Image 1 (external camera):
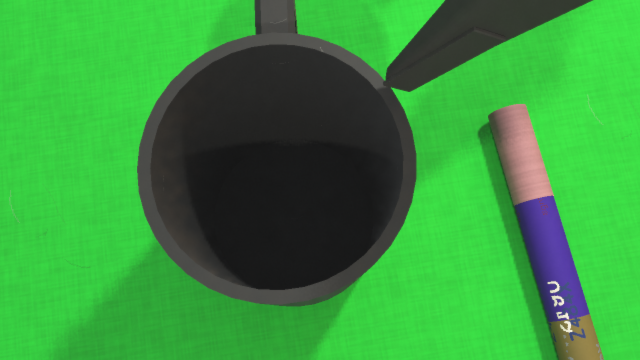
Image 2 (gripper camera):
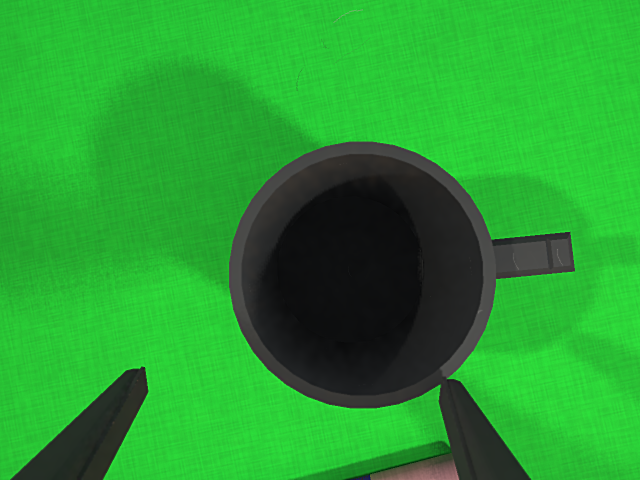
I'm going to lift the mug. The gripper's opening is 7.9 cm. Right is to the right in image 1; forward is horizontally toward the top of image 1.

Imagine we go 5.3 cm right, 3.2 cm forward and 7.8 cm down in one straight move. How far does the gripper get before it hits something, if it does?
All the way
